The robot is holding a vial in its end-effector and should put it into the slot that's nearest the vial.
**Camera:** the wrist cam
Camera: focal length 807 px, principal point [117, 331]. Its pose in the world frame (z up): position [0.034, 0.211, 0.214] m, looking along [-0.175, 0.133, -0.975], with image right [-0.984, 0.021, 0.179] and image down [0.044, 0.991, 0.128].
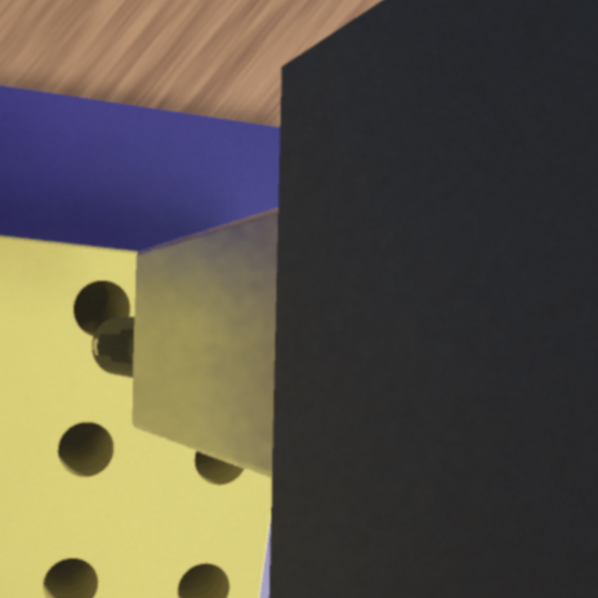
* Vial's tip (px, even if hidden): [118, 346]
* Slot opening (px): [102, 309]
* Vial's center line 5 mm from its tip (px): [126, 346]
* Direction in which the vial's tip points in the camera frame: [-0.28, 0.00, 0.96]
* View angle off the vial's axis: 17°
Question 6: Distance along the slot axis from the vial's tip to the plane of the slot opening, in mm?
Unclear when looking along the axis: roughly 20 to 39 mm. A side view would settle it.
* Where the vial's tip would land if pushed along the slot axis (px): [97, 329]
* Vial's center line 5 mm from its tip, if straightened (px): [123, 350]
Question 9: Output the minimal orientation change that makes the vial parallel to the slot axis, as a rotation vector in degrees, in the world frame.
[-7, 6, 0]
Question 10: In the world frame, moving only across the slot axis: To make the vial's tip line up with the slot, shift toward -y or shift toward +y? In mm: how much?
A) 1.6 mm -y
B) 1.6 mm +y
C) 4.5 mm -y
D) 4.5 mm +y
C
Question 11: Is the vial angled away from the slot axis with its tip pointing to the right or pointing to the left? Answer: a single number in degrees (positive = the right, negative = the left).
-6
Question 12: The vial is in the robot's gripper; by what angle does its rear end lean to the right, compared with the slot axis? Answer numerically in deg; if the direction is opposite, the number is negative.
6
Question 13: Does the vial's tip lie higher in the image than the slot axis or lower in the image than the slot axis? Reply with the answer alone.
Lower
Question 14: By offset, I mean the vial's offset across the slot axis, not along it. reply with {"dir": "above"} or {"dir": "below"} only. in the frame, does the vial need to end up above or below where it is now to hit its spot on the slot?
{"dir": "above"}
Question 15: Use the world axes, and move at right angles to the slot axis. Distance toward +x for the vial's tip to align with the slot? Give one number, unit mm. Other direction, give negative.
-1.1
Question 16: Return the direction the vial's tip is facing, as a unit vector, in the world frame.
[0.11, 0.12, -0.99]
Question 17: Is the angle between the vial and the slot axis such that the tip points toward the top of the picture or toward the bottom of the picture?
Down
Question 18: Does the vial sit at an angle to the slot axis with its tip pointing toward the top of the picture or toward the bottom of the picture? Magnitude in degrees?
7° down
